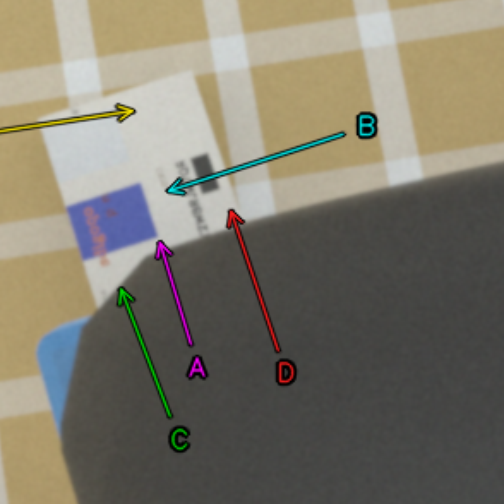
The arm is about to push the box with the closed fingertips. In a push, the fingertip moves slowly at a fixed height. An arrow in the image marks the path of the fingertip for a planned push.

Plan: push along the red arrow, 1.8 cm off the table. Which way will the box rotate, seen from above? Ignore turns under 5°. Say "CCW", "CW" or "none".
CCW
